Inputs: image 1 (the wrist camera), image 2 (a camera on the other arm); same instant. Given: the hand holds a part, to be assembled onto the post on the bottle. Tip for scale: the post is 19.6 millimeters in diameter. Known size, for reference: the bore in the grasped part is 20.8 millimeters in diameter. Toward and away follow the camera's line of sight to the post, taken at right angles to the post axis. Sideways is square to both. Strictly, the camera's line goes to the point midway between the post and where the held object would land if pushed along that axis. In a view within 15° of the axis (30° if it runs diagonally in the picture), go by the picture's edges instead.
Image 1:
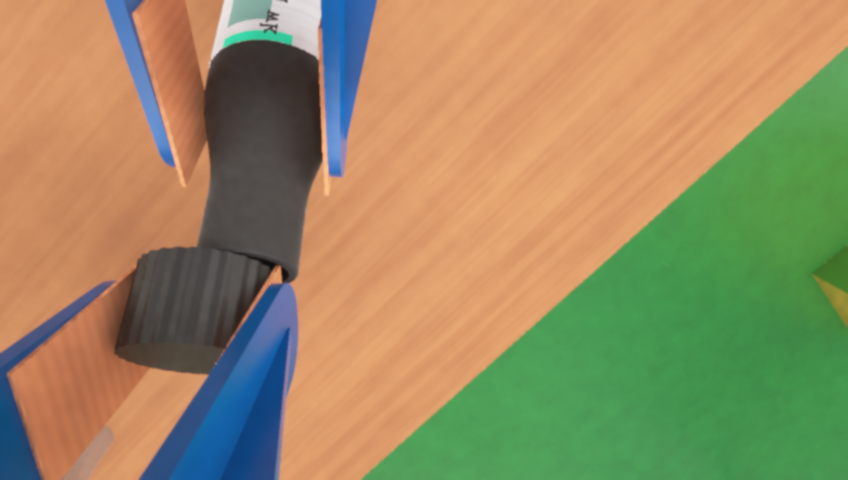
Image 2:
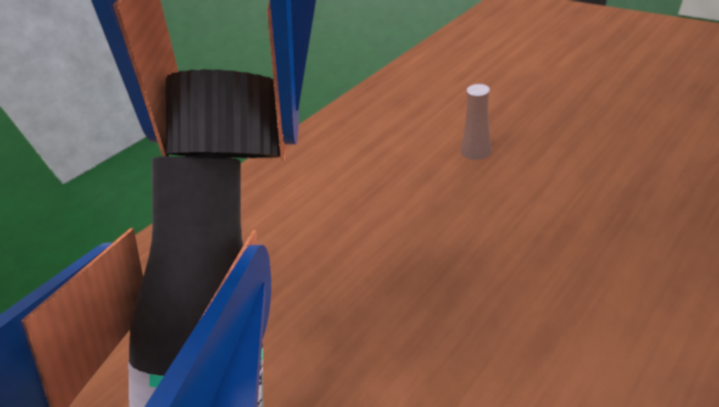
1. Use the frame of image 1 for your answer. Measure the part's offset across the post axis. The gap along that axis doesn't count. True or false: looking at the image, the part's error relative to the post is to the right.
False
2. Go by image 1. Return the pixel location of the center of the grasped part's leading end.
(211, 274)
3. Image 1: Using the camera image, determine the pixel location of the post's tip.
(246, 271)
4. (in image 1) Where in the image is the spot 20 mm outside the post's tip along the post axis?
(229, 374)
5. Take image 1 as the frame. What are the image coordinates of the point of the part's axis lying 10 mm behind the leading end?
(201, 324)
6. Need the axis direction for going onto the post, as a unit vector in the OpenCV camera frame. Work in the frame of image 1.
[0.01, -0.90, 0.43]
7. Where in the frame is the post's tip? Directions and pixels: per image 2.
(197, 158)
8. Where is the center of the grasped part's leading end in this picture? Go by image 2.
(226, 155)
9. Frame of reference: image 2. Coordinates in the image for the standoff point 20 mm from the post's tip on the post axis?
(196, 72)
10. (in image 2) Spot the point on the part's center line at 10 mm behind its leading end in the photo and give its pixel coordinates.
(226, 112)
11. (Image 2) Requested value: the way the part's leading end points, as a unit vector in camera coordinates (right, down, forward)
[-0.01, 1.00, 0.05]
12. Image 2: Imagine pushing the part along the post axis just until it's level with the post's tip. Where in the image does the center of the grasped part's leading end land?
(226, 158)
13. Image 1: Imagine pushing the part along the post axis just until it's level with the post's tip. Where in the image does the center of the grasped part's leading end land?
(211, 270)
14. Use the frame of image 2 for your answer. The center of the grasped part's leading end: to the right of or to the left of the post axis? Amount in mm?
6.5 mm right
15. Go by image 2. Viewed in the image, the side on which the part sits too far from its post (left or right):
Right
